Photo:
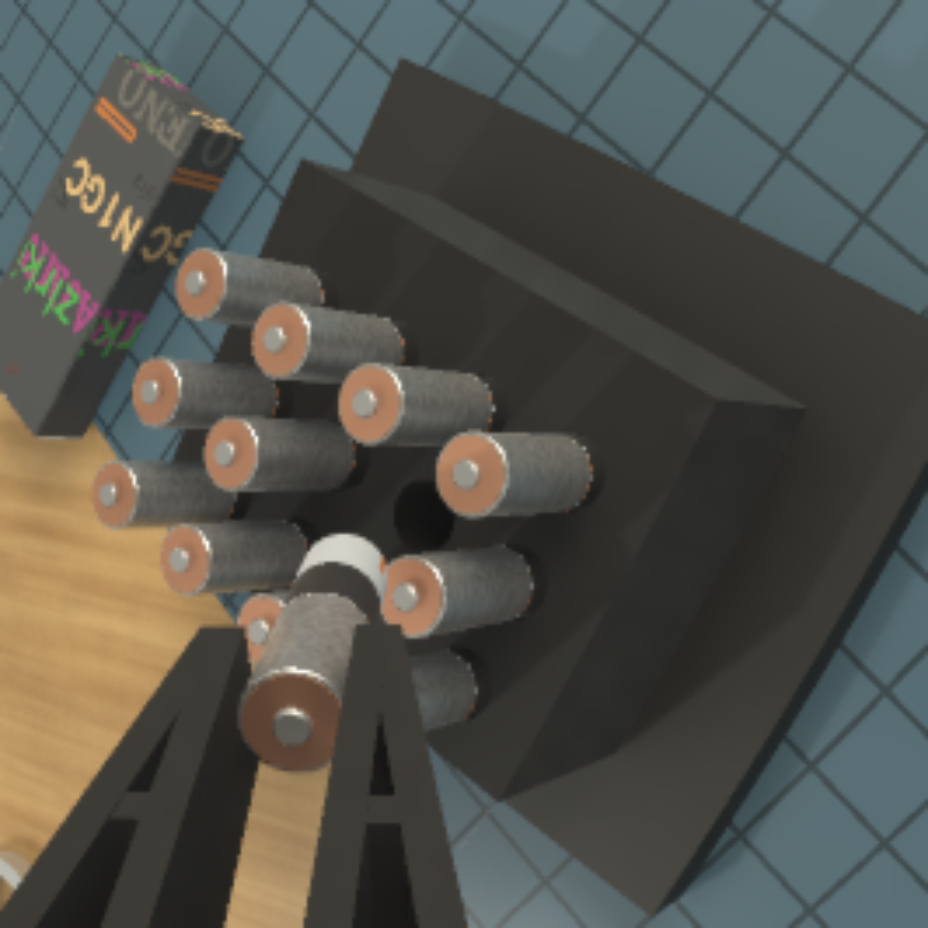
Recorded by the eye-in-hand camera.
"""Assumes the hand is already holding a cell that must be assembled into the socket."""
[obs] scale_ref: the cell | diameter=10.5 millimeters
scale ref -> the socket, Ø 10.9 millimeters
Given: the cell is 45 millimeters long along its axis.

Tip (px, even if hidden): (345, 574)
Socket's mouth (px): (423, 516)
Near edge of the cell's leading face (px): (385, 565)
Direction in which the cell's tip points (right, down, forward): [0.04, -0.12, 0.99]
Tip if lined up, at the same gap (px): (272, 523)
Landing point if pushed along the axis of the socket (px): (491, 558)
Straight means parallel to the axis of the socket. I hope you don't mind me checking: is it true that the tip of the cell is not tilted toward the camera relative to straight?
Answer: Yes
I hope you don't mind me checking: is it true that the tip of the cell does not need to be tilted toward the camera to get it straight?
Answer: No
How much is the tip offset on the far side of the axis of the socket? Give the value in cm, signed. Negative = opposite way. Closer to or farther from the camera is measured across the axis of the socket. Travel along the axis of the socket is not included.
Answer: -1.11
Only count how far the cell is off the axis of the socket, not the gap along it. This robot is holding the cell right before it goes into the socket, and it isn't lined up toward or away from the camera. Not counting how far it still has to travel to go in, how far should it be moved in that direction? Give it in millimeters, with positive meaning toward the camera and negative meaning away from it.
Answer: -11.1 mm
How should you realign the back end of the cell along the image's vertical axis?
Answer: Tilt it up
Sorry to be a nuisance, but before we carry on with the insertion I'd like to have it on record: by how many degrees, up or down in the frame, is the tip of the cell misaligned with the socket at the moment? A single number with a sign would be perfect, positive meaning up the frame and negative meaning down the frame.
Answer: +16.1°
